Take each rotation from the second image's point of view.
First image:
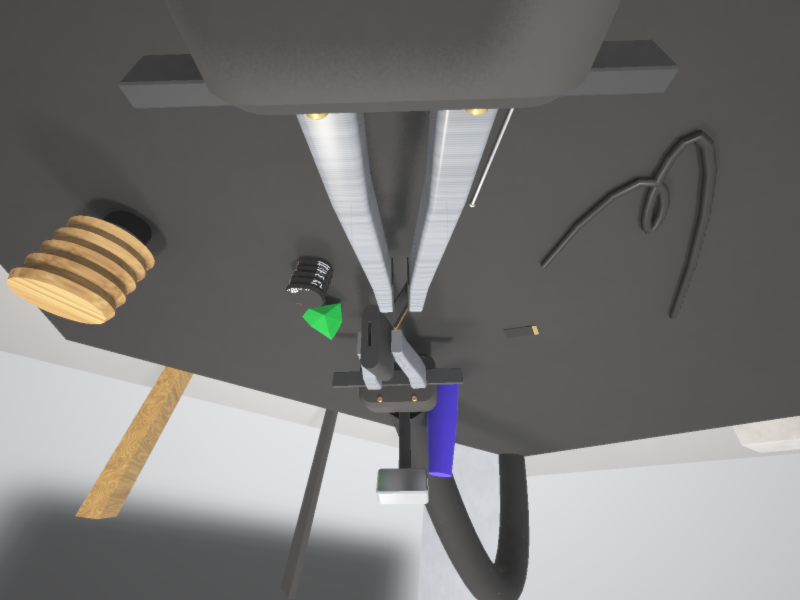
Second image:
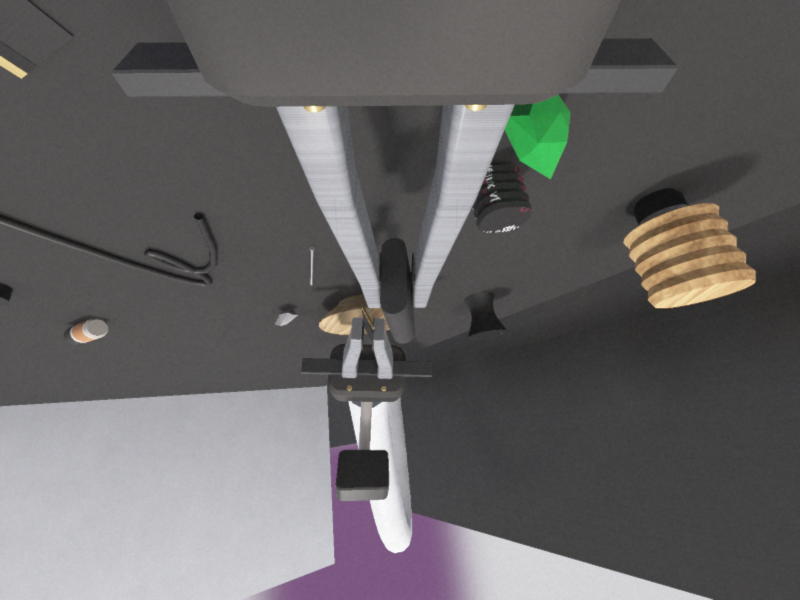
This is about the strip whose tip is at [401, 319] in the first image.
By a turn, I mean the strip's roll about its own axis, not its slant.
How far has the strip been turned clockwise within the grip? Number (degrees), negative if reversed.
-28.3
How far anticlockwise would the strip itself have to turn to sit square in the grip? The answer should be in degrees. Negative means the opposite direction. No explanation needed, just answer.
-28.3
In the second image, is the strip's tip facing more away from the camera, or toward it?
Toward
